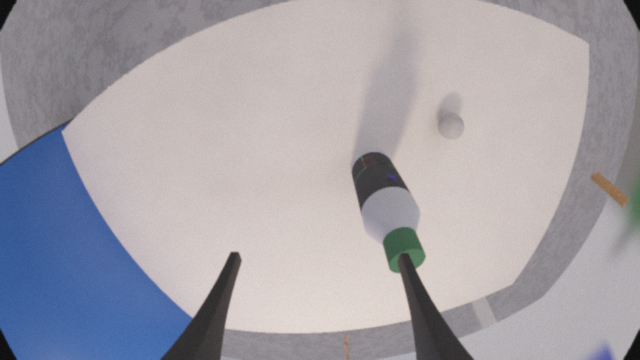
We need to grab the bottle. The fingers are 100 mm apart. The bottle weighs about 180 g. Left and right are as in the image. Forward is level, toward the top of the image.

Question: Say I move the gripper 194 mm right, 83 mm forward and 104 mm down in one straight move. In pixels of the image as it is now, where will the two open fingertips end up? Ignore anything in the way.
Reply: (466, 103) and (524, 117)

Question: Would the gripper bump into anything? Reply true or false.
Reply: false
